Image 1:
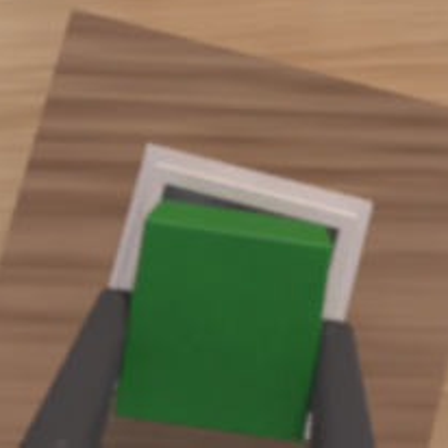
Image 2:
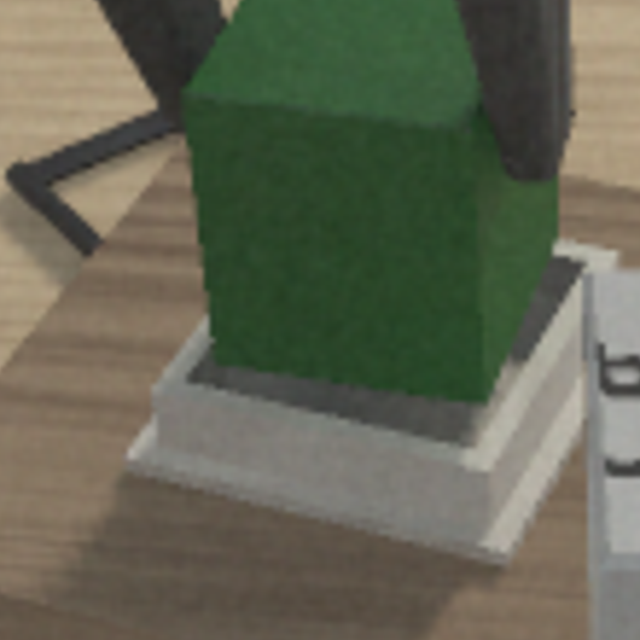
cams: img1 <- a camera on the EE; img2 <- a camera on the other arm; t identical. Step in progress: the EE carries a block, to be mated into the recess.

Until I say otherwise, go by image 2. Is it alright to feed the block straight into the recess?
Not yet. Turn the block 6° clockwise, as seen from its back end. Then slide it straight in.
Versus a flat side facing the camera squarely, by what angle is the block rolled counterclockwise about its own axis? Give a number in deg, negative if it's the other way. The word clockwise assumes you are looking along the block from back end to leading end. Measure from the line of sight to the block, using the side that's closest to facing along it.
-20
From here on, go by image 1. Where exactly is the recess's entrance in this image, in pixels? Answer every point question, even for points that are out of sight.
(228, 296)
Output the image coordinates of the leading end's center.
(229, 295)
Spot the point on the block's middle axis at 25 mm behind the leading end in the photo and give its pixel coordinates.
(223, 329)
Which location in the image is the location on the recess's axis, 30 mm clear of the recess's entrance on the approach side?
(222, 339)
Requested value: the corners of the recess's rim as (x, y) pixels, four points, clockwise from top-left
(164, 182), (340, 228), (294, 413), (115, 366)
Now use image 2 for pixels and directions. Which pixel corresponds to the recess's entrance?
(389, 320)
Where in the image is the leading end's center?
(390, 301)
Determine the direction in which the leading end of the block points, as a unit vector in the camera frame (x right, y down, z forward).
[0.07, 0.78, 0.62]
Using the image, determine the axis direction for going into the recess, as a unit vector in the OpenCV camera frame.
[0.07, 0.78, 0.62]
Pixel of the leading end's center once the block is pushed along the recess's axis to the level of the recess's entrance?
(391, 316)
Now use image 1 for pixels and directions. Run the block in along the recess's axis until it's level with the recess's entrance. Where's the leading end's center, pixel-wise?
(229, 293)
